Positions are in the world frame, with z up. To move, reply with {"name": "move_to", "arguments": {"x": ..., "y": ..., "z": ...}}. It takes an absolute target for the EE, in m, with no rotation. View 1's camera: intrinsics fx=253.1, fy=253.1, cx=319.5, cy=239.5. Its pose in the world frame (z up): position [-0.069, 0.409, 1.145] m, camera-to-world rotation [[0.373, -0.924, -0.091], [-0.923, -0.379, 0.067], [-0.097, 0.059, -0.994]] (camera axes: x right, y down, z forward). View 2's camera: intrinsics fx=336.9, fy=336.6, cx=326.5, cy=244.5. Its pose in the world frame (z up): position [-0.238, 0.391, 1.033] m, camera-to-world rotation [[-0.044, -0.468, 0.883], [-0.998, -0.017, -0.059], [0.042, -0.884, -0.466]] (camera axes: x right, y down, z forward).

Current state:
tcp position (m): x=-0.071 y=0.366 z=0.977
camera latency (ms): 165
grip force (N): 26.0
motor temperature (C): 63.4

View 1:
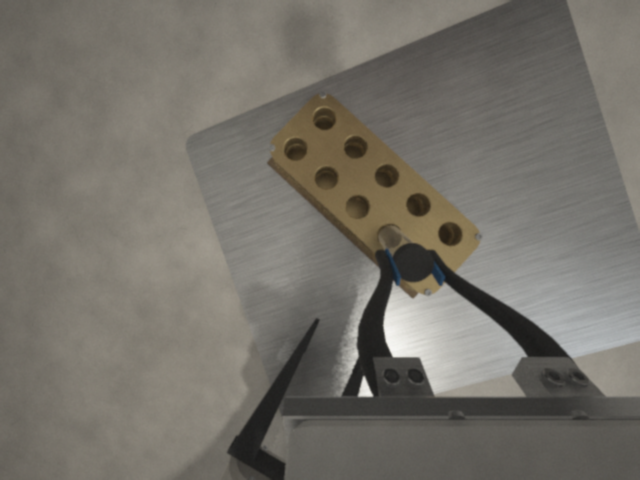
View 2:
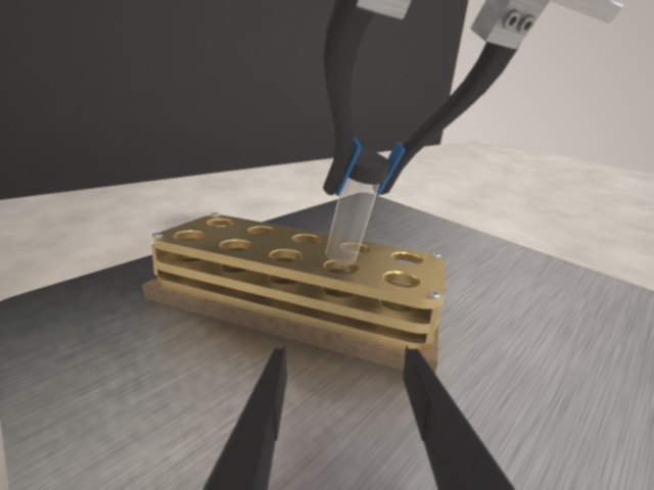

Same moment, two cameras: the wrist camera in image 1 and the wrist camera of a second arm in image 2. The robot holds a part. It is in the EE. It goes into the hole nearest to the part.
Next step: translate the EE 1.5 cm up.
{"name": "move_to", "arguments": {"x": -0.071, "y": 0.366, "z": 0.992}}
